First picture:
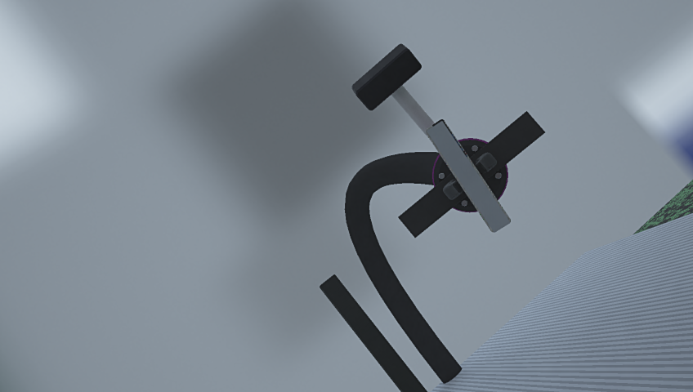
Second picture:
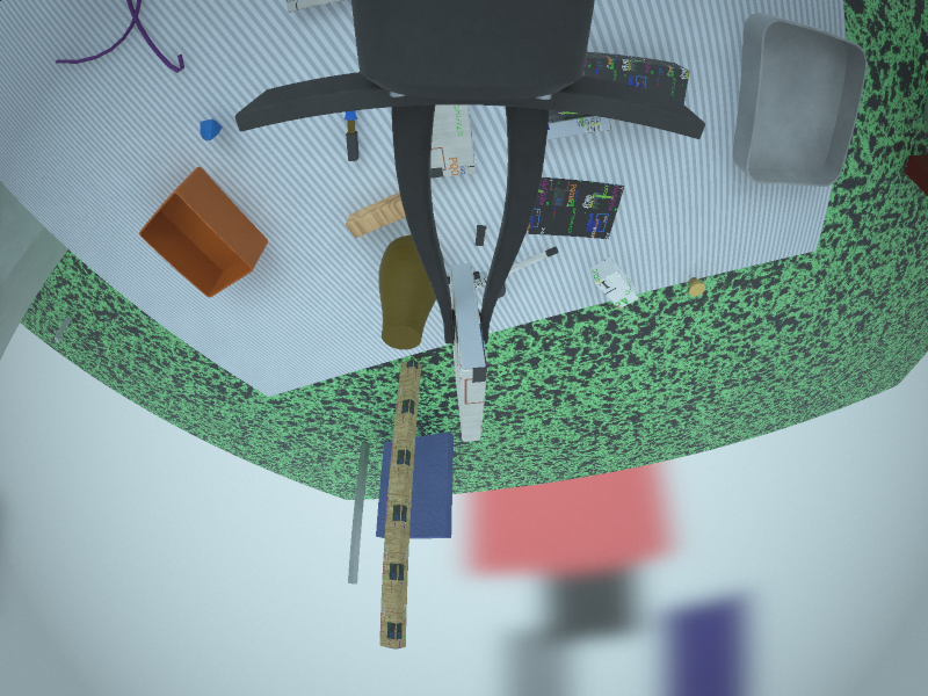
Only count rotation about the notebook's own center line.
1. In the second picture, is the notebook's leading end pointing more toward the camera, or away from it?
Away

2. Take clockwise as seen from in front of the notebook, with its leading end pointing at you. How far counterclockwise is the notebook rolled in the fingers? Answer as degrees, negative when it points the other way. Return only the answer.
-7

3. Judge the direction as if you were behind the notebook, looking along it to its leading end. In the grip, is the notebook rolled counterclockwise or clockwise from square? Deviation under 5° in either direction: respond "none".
Counterclockwise
